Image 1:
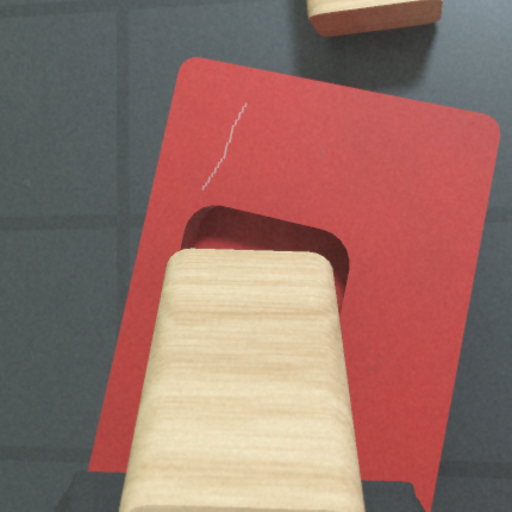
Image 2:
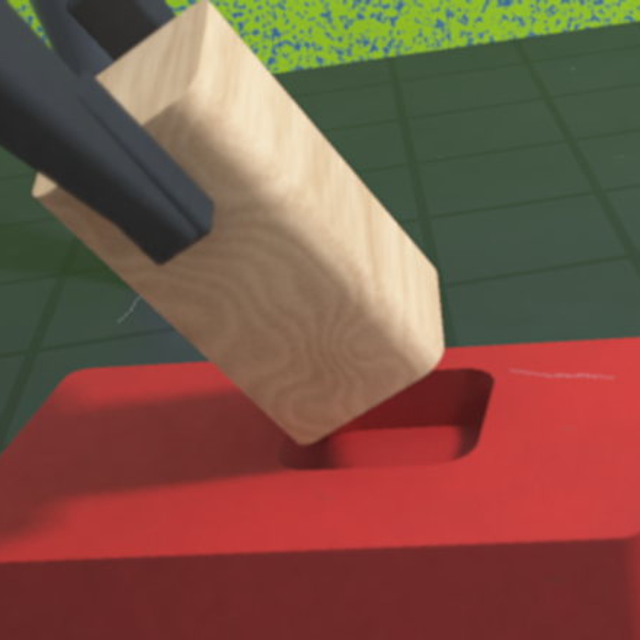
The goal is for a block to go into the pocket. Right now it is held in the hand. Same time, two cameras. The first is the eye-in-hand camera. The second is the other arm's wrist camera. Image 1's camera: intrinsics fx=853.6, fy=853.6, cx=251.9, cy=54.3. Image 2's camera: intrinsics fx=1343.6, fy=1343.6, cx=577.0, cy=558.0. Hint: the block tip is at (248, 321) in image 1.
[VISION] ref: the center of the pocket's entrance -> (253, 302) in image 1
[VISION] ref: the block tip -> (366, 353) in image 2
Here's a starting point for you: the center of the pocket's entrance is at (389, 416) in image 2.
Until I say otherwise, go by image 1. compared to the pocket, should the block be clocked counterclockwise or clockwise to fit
clockwise
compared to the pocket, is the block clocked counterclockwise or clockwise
counterclockwise
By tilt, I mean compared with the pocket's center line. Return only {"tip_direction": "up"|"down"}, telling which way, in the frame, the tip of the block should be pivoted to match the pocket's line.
{"tip_direction": "down"}
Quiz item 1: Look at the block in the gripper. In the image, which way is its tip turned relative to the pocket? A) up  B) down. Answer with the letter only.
A
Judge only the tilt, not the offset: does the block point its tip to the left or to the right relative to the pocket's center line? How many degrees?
9 deg left
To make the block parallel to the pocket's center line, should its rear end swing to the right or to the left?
Left
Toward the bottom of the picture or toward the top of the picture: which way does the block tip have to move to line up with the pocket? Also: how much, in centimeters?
0.14 cm up
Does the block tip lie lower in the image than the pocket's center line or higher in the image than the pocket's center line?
Lower
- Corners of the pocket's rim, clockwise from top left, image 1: (191, 198), (355, 237), (320, 414), (153, 367)
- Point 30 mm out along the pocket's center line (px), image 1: (215, 331)
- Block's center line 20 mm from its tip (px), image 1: (245, 407)
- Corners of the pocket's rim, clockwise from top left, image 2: (316, 376), (499, 366), (472, 463), (267, 472)
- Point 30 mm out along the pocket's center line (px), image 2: (352, 235)
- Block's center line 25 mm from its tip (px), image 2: (255, 236)
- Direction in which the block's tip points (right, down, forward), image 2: [0.52, 0.56, 0.65]
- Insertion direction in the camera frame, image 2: [0.10, 0.82, 0.57]
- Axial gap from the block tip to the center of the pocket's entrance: 1.19 cm
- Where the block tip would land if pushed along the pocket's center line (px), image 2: (380, 421)
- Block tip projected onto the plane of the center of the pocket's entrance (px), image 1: (260, 311)
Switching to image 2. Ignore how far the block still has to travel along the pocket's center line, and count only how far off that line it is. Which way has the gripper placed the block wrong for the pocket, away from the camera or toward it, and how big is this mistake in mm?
Toward the camera, 1.2 mm.
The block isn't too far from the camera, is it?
No, it isn't.
